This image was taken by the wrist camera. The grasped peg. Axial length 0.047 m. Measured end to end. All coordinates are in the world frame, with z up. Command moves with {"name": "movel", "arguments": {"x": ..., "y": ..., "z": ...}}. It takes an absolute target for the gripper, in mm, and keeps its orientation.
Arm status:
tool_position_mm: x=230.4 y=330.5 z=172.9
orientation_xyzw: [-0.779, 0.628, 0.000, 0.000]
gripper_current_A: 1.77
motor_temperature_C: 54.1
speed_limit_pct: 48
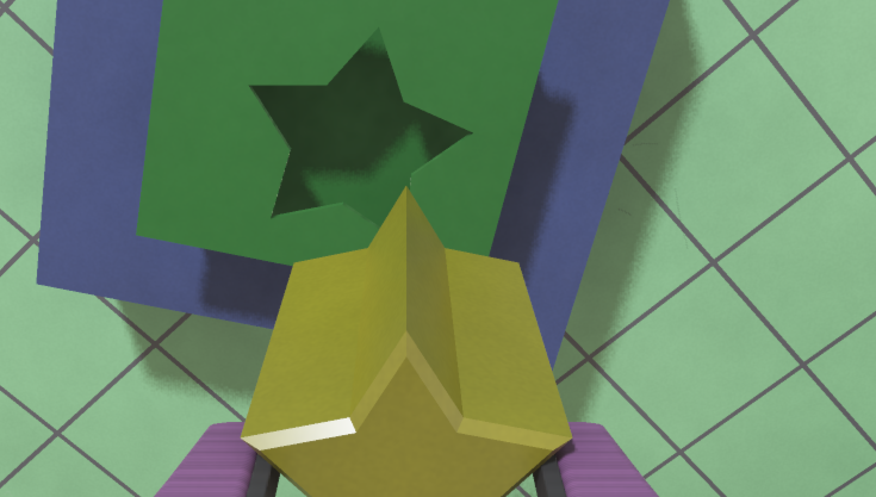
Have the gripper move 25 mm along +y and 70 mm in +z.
{"name": "movel", "arguments": {"x": 230.4, "y": 355.5, "z": 242.9}}
